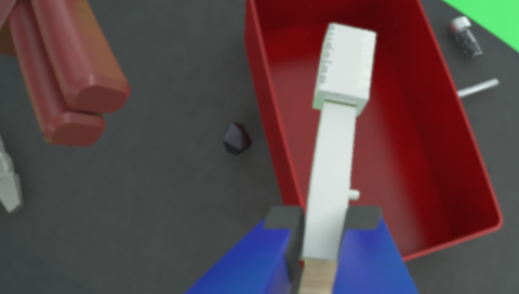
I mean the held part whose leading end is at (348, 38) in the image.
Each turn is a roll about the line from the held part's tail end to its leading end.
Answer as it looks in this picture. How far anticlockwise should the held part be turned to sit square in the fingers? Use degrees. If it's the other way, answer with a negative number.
19

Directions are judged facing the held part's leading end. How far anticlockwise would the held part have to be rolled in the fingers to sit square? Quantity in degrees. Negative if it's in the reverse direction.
-19

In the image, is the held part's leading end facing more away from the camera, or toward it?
away

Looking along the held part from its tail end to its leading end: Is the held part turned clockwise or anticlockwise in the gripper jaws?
clockwise

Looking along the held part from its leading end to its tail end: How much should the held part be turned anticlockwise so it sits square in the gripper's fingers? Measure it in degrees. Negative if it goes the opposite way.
-19
